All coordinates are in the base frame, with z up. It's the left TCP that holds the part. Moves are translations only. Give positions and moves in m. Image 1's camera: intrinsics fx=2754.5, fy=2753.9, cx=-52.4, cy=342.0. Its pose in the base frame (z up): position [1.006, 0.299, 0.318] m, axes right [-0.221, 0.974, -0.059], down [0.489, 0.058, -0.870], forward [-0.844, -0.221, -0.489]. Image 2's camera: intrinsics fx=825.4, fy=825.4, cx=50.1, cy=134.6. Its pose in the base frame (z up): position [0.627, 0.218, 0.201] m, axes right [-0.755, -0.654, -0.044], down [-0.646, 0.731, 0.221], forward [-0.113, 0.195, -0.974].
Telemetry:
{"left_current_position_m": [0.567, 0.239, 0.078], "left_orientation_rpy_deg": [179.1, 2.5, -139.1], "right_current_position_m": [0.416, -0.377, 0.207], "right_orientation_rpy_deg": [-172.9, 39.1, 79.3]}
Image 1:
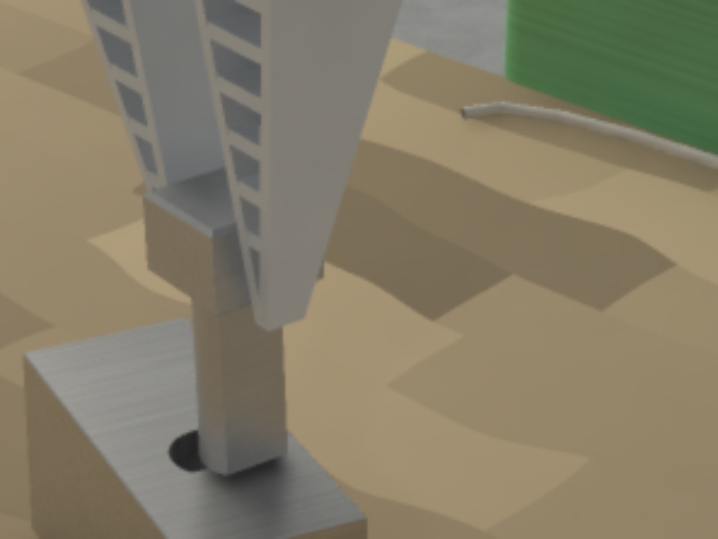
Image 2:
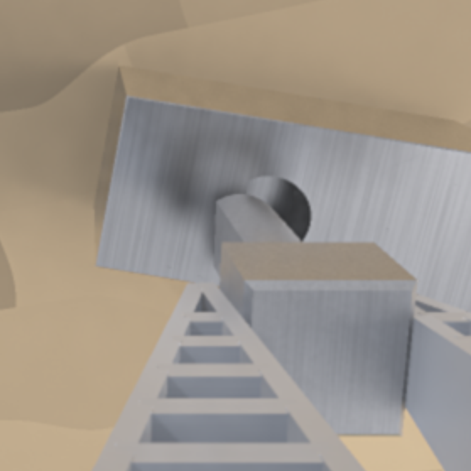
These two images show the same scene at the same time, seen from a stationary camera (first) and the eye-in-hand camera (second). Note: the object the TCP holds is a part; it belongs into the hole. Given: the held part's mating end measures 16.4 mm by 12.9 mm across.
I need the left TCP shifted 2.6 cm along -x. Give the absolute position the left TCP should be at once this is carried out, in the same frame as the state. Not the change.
[0.541, 0.239, 0.078]
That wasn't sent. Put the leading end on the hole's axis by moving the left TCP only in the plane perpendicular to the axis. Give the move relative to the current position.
[-0.002, -0.006, 0.000]
